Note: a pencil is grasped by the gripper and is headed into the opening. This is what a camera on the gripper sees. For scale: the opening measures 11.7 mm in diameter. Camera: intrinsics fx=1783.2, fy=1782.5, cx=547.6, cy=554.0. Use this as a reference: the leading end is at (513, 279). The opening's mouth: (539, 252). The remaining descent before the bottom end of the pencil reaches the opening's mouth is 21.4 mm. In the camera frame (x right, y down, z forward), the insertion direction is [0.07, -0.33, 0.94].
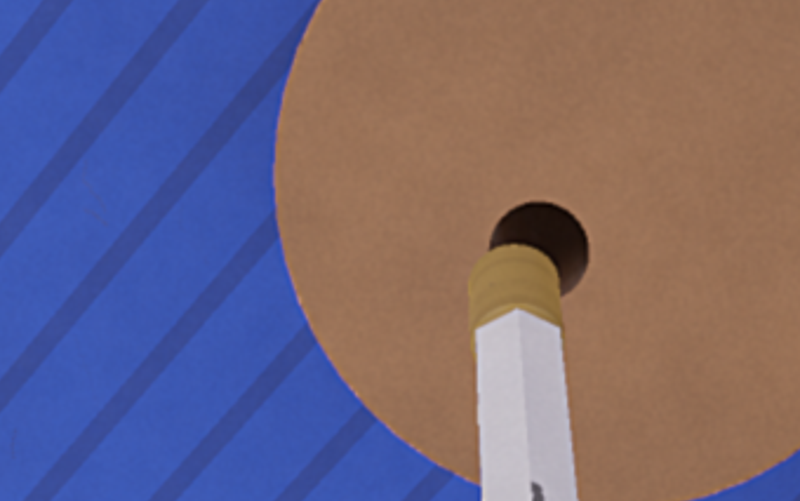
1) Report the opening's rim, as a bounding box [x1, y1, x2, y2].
[489, 201, 589, 302]
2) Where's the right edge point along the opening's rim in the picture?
(589, 252)
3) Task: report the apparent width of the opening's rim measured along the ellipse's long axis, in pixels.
102 px
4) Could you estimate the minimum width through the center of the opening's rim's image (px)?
100 px
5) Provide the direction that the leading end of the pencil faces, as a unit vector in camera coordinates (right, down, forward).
[-0.05, -0.64, 0.76]
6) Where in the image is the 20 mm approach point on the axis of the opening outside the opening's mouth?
(525, 285)
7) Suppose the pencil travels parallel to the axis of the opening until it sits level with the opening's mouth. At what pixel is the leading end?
(529, 244)
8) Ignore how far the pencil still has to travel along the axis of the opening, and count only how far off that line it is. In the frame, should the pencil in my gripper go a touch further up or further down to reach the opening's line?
down
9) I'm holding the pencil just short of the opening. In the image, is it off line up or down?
up
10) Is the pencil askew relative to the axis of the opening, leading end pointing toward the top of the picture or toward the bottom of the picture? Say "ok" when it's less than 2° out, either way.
Up
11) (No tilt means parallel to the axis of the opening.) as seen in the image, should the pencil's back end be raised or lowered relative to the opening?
it should be raised.
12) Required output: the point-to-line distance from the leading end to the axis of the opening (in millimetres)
1 mm
